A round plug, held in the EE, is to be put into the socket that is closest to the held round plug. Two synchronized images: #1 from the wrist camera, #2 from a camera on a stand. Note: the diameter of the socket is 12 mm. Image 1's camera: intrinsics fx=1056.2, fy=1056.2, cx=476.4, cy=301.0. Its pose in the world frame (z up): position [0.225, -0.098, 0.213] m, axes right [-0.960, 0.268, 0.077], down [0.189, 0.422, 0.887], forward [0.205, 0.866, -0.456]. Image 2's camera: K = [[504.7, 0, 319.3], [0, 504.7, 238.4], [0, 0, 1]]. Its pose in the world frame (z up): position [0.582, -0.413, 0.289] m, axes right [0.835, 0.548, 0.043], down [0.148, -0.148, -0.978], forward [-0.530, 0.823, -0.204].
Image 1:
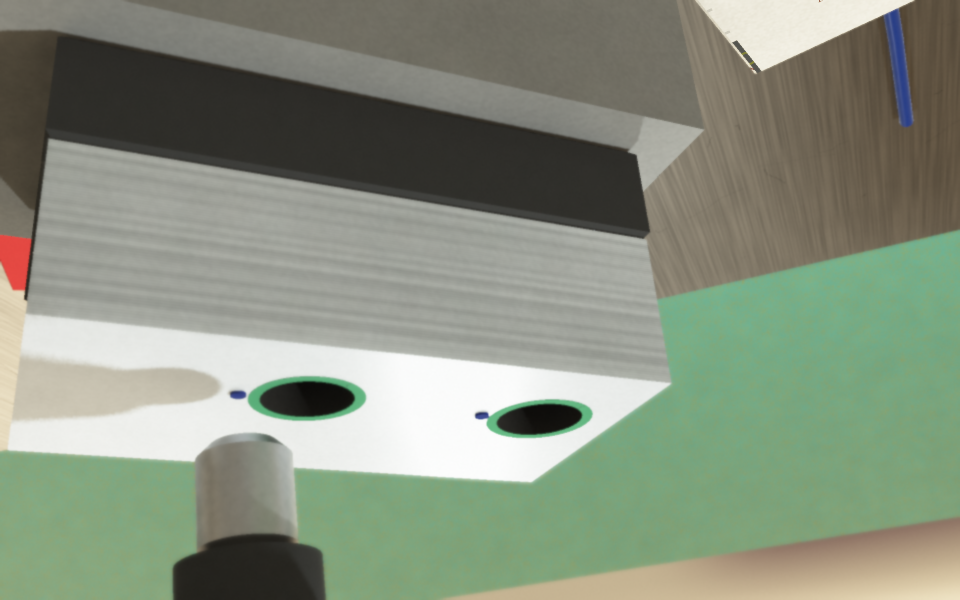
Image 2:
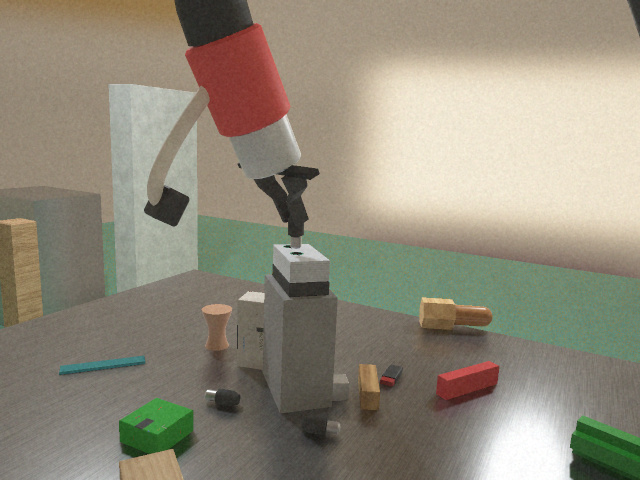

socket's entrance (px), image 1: [307, 399]
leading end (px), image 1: [243, 444]
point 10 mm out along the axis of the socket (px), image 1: [307, 475]
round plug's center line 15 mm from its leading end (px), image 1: [249, 571]
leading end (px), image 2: [295, 248]
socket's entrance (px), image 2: [296, 253]
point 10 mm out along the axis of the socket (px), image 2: [297, 244]
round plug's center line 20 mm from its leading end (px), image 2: [295, 229]
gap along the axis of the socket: 8.0 mm
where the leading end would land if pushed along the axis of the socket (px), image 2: [295, 255]
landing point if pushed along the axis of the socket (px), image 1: [245, 382]

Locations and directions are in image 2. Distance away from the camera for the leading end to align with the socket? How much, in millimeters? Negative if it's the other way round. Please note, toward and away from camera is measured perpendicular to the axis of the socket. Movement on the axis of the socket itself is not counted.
9.4

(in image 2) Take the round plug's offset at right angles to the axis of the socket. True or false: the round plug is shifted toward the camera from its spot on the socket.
True

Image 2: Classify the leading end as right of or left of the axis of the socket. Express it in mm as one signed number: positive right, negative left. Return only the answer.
-1.1

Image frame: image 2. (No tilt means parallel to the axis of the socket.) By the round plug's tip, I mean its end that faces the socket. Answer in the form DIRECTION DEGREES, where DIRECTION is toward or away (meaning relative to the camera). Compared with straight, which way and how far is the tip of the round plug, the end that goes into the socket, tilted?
toward 3.0

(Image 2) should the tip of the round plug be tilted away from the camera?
yes

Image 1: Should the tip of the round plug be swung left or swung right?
It should be swung right.

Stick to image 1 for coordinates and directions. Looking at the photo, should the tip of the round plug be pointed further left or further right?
It should be pointed further right.
